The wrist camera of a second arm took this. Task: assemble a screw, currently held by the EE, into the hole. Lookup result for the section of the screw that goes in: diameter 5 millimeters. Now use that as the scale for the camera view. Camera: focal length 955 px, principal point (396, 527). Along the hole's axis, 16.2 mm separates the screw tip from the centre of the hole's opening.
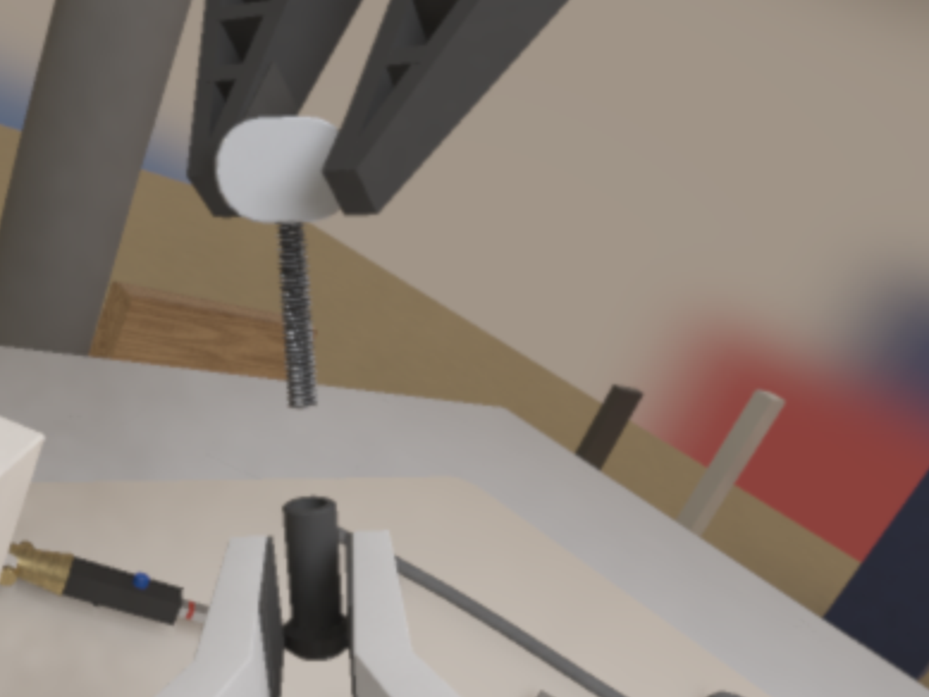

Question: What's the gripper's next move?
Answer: It's lined up and straight, so guide it straight in.
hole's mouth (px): (309, 503)
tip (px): (302, 406)
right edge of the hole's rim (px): (326, 502)
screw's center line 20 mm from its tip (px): (294, 276)
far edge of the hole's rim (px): (309, 498)
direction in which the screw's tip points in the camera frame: [0.03, 0.94, 0.34]
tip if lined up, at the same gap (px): (302, 406)
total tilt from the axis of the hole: 0°
